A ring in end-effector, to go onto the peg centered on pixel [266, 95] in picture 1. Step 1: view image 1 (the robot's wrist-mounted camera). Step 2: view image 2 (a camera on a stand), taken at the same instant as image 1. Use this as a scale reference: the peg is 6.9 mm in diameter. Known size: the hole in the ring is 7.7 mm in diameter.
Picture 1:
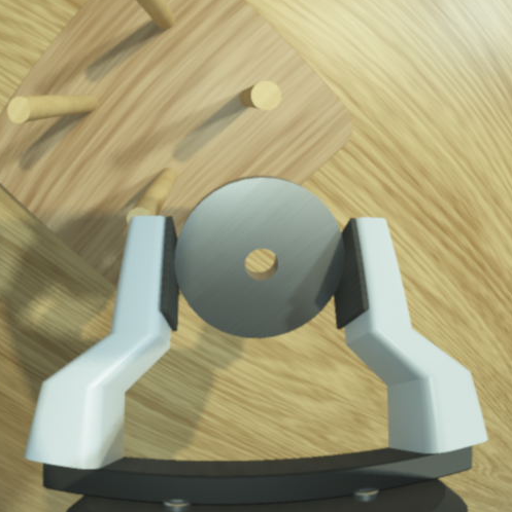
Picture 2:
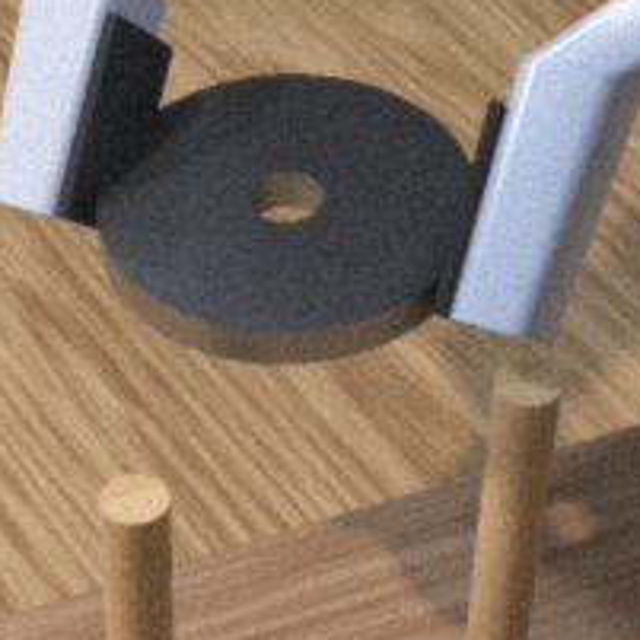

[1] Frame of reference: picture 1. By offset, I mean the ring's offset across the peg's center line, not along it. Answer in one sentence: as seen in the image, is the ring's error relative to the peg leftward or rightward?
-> Its error is leftward.
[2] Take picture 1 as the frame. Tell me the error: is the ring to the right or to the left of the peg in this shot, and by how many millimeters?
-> To the left, 1.0 millimeters
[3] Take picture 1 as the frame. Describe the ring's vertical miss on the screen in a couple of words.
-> Too far down
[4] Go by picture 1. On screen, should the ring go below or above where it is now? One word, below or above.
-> above
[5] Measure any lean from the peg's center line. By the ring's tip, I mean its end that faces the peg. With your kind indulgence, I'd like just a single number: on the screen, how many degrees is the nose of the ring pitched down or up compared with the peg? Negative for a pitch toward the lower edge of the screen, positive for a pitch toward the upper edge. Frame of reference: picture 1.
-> -4°
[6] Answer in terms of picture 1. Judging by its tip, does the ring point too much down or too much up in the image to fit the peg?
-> down
